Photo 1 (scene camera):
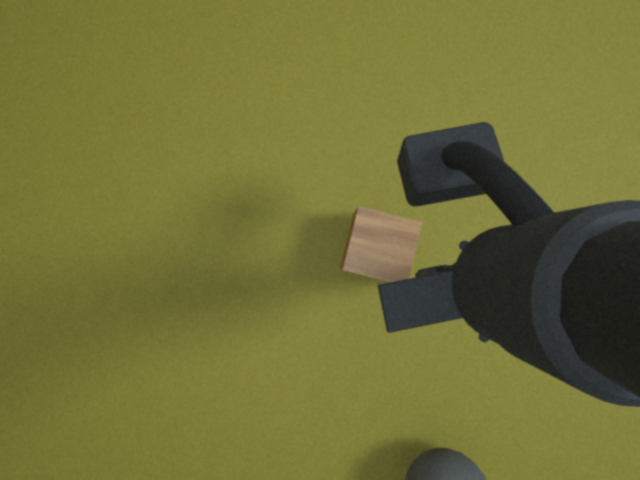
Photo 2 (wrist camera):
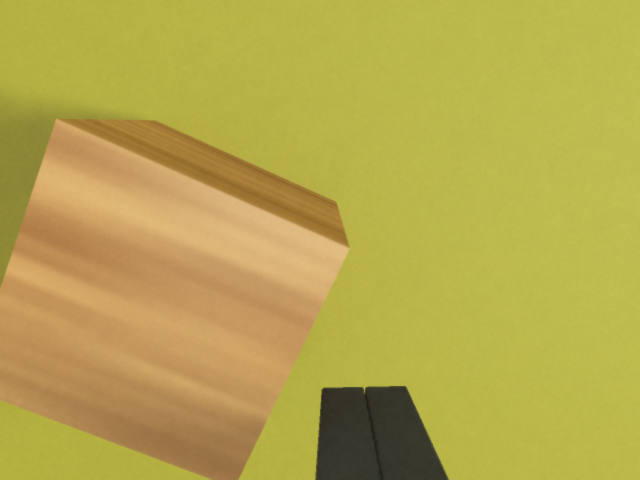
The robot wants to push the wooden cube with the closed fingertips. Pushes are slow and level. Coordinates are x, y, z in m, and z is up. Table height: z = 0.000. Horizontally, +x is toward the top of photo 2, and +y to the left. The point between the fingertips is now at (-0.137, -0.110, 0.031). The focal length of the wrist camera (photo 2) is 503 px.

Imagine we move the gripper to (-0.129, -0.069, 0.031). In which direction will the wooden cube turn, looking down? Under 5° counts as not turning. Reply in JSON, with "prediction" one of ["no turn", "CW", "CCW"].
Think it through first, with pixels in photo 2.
The push goes from (364, 406) to (176, 376).
In photo 2, it goes mostly left.
The center of mass is at (188, 276). Projected to the push's height, it's at (182, 284).
The push's line passes below the center of mass.
Pushing left, below the center of mass, turns it clockwise.
Answer: {"prediction": "CW"}
